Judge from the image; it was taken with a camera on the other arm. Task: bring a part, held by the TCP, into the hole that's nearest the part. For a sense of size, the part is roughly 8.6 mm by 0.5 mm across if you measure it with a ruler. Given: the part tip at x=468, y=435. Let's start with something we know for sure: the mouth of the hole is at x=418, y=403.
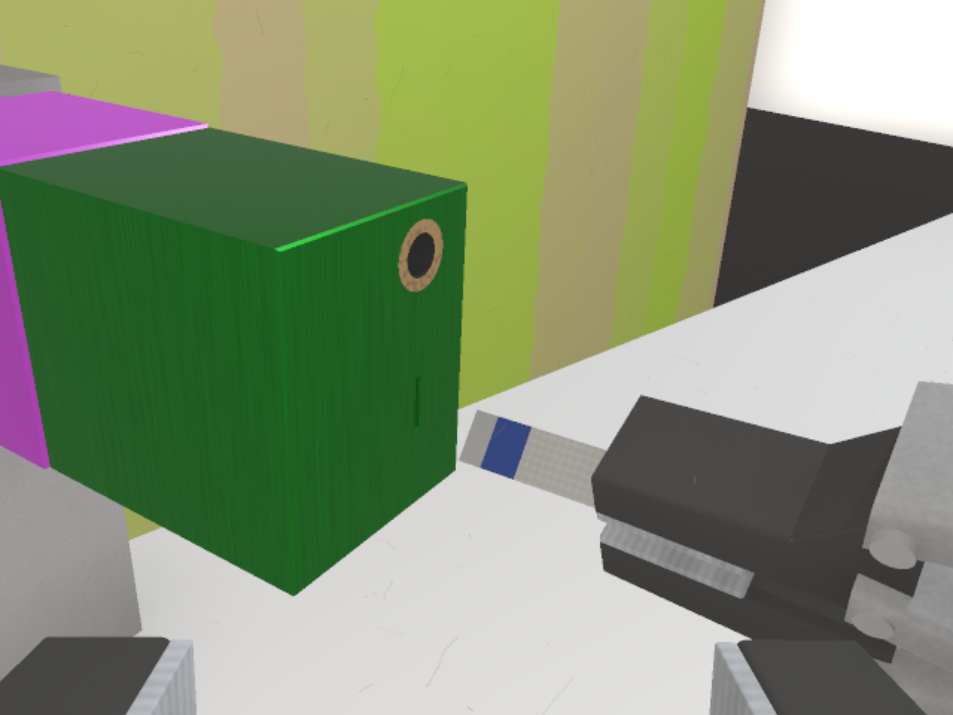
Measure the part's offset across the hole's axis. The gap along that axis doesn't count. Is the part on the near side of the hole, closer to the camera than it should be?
No
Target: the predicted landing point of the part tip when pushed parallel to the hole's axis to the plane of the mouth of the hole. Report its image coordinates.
x=424, y=418
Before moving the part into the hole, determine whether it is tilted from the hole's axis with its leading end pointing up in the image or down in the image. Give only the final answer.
Down
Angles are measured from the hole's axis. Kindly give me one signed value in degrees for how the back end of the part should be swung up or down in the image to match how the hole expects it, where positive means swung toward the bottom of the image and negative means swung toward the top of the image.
+1.8°
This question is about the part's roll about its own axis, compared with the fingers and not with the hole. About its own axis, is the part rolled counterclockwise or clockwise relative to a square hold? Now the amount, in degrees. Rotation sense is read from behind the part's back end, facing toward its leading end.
29.4° counterclockwise
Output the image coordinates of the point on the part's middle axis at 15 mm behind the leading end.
x=551, y=462
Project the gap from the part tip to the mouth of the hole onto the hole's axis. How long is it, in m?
0.0088 m
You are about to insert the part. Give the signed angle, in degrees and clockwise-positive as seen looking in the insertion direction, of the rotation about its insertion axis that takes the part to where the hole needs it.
-37.6°
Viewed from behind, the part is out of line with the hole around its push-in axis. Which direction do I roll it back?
Counterclockwise
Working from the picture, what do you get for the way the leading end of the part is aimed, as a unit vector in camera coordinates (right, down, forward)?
[-0.85, -0.24, 0.47]
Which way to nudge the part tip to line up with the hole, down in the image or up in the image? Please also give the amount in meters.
0.0020 m up
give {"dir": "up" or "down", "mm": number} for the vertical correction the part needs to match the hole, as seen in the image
{"dir": "up", "mm": 2.0}
